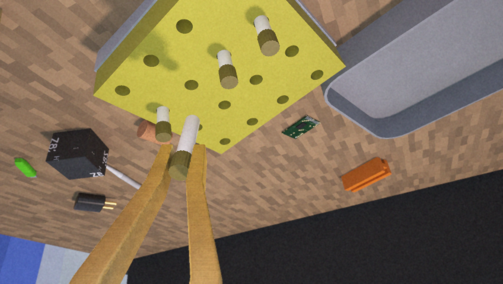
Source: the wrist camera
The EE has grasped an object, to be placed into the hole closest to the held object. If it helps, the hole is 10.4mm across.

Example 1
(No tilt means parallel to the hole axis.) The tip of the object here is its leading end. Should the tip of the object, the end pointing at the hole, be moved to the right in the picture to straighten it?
No
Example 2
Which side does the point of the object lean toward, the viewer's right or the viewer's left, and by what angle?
The viewer's right, 11.1°
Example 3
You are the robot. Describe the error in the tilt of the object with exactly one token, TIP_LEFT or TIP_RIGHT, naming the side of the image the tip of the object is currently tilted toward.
TIP_RIGHT
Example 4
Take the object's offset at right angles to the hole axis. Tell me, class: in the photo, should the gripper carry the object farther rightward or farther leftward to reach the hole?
It should carry it farther rightward.
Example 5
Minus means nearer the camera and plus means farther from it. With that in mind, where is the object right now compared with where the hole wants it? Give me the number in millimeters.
-10.0 mm
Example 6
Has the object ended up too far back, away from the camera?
No
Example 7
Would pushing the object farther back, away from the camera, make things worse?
No
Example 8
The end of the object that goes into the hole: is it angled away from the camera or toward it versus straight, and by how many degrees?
Away from the camera, 14.8°
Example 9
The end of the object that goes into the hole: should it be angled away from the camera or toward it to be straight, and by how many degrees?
Toward the camera, 14.8°
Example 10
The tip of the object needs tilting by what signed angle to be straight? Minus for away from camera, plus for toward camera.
+14.8°
